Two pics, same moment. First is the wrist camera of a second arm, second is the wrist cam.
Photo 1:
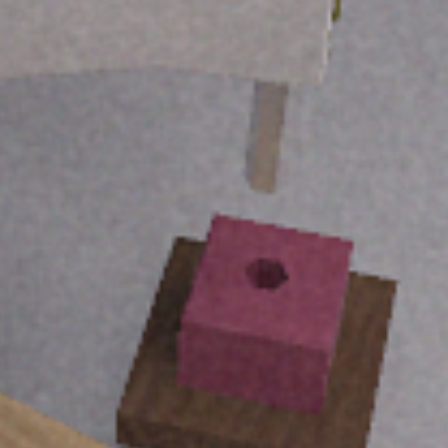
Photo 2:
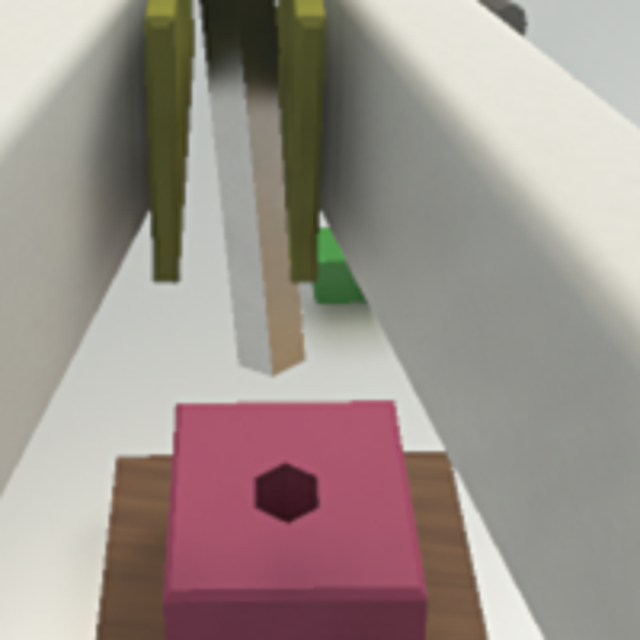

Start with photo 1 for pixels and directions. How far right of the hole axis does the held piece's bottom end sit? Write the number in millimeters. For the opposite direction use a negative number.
-1.5

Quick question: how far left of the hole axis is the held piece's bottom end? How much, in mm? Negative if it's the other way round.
1.5

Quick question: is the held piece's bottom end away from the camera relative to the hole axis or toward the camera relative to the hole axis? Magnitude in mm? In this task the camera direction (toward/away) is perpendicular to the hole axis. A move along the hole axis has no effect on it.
away, 1.7 mm

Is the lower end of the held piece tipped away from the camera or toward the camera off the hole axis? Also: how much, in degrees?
toward, 4 degrees

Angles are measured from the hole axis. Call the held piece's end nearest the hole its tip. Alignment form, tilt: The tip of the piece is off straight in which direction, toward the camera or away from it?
The tip is off straight by 4° toward the camera.

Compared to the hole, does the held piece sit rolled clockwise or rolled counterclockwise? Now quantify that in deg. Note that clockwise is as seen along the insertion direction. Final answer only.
0 degrees
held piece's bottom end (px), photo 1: (265, 181)
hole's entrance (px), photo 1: (266, 274)
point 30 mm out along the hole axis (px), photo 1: (279, 142)
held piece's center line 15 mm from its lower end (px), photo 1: (275, 107)
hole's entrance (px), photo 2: (286, 492)
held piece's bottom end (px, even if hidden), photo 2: (271, 352)
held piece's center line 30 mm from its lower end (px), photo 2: (245, 77)
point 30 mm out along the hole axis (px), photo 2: (285, 253)
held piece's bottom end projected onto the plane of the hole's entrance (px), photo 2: (273, 506)
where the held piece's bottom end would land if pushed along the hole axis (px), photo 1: (257, 265)

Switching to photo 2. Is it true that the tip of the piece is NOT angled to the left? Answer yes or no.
yes

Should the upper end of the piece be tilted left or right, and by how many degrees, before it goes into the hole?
Right, 4 degrees
